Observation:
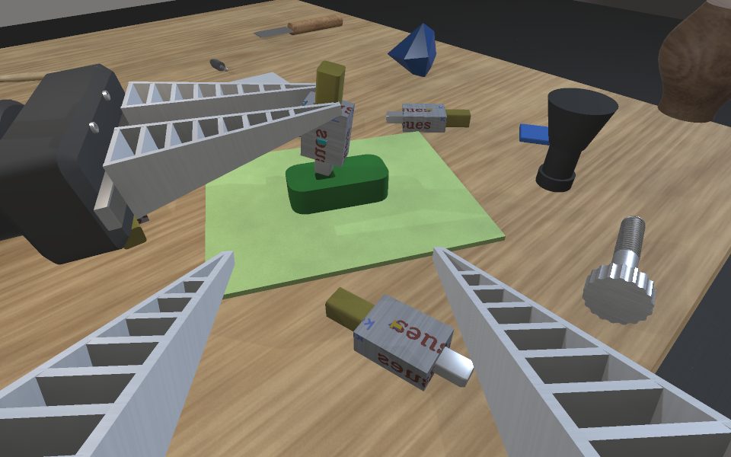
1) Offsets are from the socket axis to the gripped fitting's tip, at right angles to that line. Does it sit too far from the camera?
Yes.
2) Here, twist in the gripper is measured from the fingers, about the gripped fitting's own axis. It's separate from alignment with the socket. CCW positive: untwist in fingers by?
+31°
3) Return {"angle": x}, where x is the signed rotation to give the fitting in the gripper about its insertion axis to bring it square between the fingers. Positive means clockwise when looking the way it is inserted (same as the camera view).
{"angle": -31}
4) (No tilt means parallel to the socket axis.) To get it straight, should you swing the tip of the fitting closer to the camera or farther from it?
closer
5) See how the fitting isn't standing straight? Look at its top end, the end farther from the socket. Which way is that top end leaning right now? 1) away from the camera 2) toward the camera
2
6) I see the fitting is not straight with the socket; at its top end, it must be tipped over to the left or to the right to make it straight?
It must be tipped to the left.
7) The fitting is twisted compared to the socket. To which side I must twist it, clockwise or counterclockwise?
Counterclockwise
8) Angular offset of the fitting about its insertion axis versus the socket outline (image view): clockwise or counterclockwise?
clockwise
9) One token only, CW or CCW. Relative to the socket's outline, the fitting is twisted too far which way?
CW
